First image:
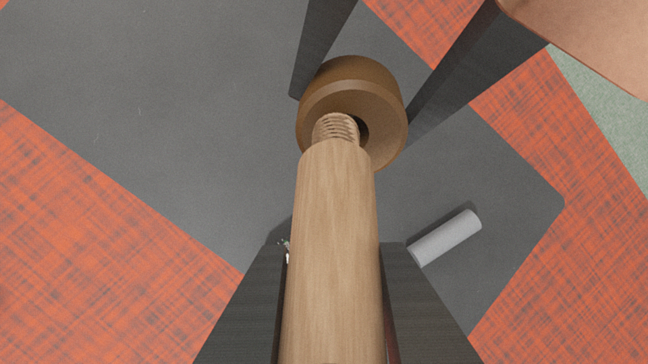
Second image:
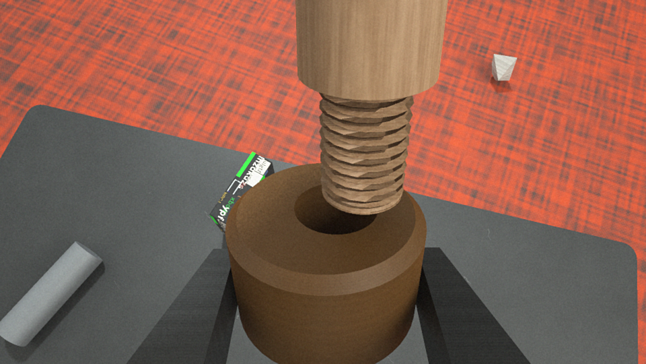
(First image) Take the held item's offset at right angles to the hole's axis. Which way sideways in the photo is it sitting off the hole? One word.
left
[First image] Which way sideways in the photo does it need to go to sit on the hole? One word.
right
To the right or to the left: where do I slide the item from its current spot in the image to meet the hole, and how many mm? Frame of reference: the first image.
To the right, 3.2 mm
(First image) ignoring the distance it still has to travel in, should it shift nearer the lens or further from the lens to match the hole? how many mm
further from the lens, 4.2 mm
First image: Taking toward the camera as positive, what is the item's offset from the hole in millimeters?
4.2 mm
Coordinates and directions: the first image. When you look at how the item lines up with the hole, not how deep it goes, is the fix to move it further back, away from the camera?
Yes
